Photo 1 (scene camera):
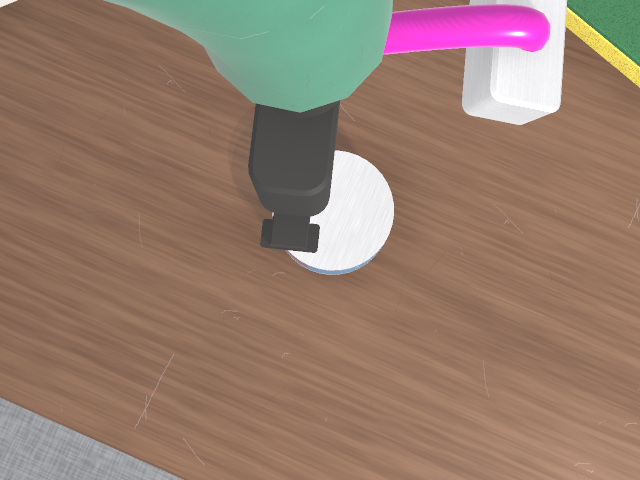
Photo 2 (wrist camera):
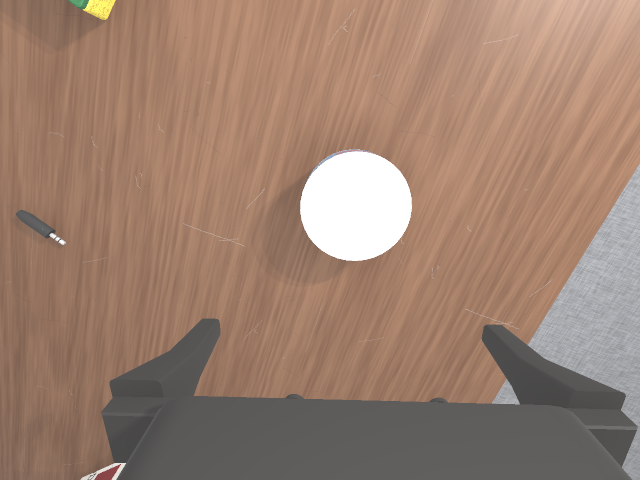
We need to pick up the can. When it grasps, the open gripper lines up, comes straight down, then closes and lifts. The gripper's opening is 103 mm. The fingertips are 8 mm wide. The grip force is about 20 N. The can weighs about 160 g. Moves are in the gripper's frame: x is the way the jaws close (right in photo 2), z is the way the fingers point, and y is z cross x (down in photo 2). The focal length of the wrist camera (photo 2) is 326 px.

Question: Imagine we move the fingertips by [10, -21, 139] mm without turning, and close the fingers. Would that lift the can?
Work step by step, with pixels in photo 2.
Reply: Open fingertips: [286, 202] and [419, 204]
Their height above the table: 30 mm
Way in: clear.
The fingers overlap it by 5 mm from their tips.
Width at the pads: 84 mm
Once gripped, the pads press on it head-on.
Weight: about 160 g
Center of mass: [353, 204], 3 mm horizontally from the middle of where it's gripped
The pads can hold that.
Answer: Yes
